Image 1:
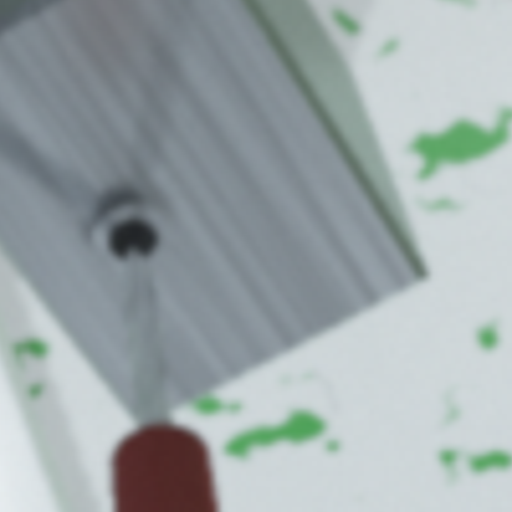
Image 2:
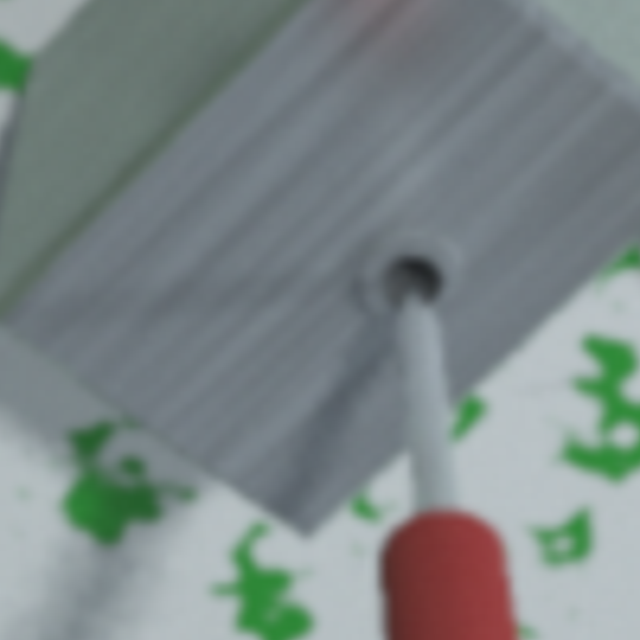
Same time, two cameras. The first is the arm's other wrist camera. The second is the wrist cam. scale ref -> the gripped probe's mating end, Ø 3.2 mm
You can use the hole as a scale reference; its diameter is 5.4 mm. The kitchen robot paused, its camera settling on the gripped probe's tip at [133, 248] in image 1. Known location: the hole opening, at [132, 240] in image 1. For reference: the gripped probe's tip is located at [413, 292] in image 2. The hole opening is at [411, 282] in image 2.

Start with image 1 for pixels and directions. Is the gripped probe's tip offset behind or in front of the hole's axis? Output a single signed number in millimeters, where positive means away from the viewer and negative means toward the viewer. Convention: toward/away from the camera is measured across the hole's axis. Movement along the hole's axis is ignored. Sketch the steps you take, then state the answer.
Image 1: leading end at [133, 248], hole at [132, 240]
Image 2: leading end at [413, 292], hole at [411, 282]
Let g be the gap along the axis, d the offset away from image 1's camera, and s the offset to the right in image 1
s ≈ 0.0 mm
In image 1 it looks 0.9 mm out along the axis: 0.54 g + 0.84 d = 0.9
In image 2 it looks 0.8 mm out along the axis: 0.53 g - 0.24 d - 0.81 s = 0.8
Solving: g = 1.5 mm, d = 0.1 mm
Answer: 0.1
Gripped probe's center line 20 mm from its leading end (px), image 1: [148, 363]
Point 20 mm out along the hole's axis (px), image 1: [146, 353]
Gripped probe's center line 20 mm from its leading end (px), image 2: [428, 435]
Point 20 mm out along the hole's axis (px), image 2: [428, 423]
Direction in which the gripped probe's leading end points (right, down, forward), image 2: [0.00, -0.36, 0.93]
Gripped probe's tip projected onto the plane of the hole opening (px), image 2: [411, 282]
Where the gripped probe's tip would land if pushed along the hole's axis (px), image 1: [132, 240]
